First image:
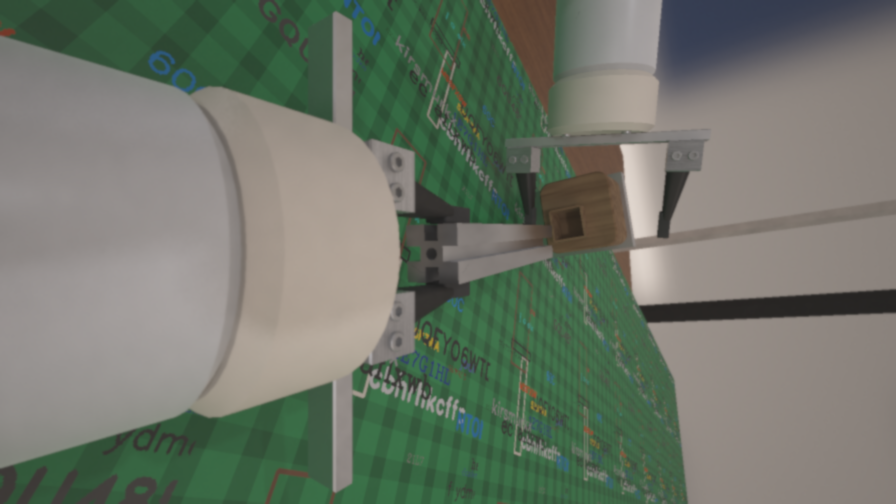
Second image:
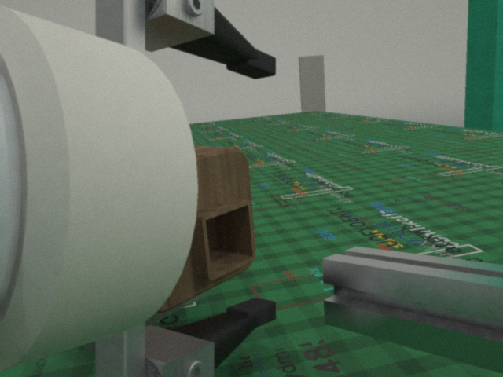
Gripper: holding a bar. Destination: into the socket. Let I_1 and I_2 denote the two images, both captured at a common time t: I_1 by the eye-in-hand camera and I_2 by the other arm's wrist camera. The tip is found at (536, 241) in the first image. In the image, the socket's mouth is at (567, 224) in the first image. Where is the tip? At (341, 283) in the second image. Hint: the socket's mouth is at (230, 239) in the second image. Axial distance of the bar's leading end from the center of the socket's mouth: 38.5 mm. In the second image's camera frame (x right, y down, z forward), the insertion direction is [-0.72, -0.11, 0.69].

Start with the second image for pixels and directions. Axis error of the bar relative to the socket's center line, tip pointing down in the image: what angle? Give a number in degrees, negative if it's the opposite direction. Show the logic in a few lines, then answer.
Tip at (341, 283)
30 mm back along its center line: (438, 302)
If it were straight, that would be at (437, 312)
The difference has a component of 9.7 px up in the image
At about 3.77 px/mm, that's 9.7 / 3.77 = 2.6 mm
Its back end leans asin(2.6 / 30) = 5° that way, so its tip points down in the image
Answer: 5
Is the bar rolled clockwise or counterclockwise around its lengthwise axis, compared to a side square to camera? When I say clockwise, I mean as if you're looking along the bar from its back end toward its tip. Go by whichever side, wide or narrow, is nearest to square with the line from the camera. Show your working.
Across its tip, its midline runs from (340, 252) to (342, 314)
Square to the camera, that would run from (346, 252) to (336, 315)
So it's rolled about 20° counterclockwise
Answer: Counterclockwise
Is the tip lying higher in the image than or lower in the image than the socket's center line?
Lower
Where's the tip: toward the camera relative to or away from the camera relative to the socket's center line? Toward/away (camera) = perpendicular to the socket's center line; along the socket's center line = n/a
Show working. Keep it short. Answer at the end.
The second image: tip at (341, 283), socket at (230, 239)
The first image: tip at (536, 241), socket at (567, 224)
Let g be the gap along the axis, d the offset away from the second image's camera, and s the offset downward in the second image
s ≈ 3.8 mm
In the second image it looks 37.3 mm out along the axis: 0.71 g + 0.7 d - 0.01 s = 37.3
In the first image it looks 12.8 mm across the axis (down is positive): 0.97 d - 0.26 s = 12.8
Solving: g = 38.6 mm, d = 14.2 mm
Answer: Away
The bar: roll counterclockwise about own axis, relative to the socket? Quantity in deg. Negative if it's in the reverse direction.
-8
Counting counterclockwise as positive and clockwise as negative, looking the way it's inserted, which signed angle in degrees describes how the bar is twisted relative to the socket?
-8°
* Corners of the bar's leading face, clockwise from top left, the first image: (520, 226), (551, 225), (552, 257), (521, 257)
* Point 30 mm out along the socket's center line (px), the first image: (553, 222)
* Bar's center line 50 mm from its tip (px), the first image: (510, 244)
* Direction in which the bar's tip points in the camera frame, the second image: [-0.73, -0.02, 0.68]
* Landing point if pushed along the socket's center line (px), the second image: (253, 257)
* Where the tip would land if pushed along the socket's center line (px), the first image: (555, 240)
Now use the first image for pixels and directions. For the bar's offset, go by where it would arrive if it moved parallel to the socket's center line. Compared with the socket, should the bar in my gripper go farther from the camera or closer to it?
It should go closer to the camera.
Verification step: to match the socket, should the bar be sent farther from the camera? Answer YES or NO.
NO
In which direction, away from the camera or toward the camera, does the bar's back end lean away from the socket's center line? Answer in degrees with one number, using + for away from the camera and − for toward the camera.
-5
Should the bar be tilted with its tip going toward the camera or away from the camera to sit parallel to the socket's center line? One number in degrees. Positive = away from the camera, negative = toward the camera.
-5
